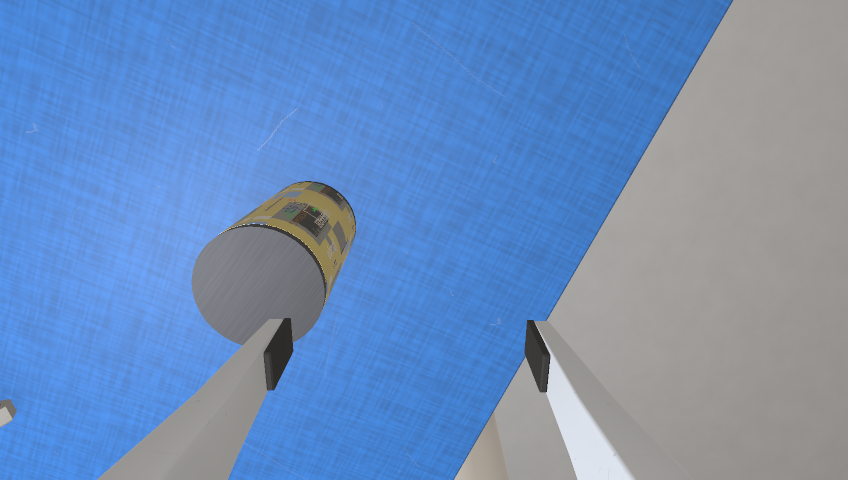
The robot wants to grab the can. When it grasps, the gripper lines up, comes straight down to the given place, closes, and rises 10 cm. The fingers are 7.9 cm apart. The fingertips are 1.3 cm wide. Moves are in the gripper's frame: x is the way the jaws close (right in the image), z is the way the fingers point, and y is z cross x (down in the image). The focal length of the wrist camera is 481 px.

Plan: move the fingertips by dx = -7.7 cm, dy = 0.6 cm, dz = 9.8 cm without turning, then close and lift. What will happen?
It's held firmly, and lifts cleanly.
